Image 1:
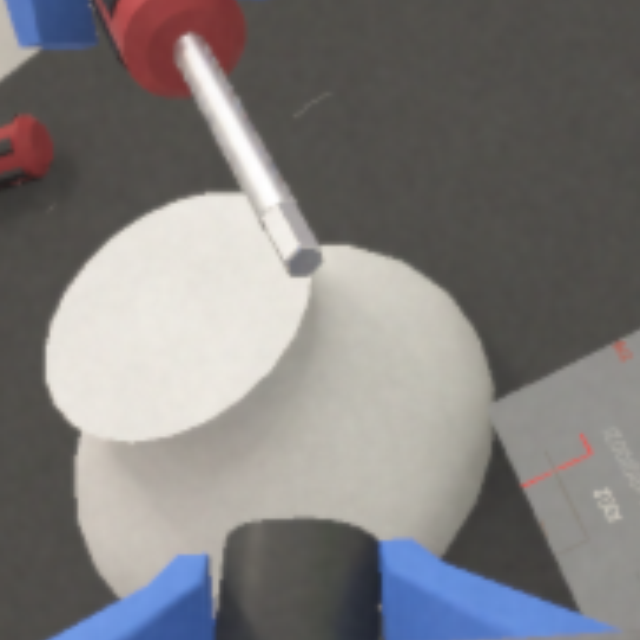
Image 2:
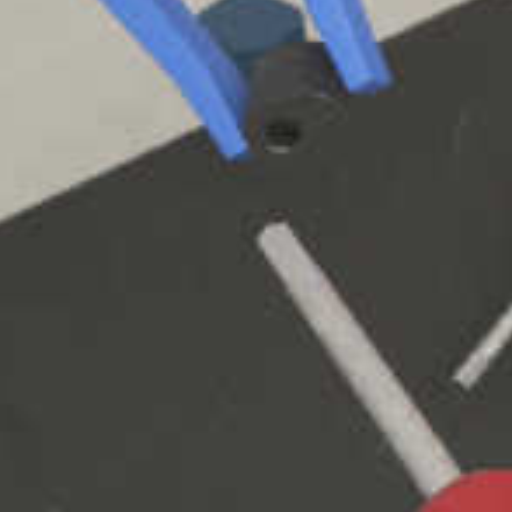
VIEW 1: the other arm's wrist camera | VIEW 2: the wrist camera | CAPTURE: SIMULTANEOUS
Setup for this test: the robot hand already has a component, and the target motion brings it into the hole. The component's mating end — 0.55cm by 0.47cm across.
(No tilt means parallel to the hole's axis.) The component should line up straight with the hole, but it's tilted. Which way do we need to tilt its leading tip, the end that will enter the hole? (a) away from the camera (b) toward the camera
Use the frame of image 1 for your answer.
a
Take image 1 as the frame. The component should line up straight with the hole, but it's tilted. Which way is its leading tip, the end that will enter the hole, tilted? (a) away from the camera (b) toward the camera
b
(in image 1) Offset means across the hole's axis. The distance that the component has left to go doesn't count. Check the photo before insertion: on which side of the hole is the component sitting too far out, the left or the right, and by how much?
The left, 5 mm
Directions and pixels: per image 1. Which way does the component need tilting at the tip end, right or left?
Left
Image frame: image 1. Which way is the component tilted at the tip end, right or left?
Right
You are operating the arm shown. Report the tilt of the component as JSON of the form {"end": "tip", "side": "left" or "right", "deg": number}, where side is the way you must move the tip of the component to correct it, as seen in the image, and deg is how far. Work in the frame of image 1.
{"end": "tip", "side": "left", "deg": 22}
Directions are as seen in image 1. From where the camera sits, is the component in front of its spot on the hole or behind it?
in front
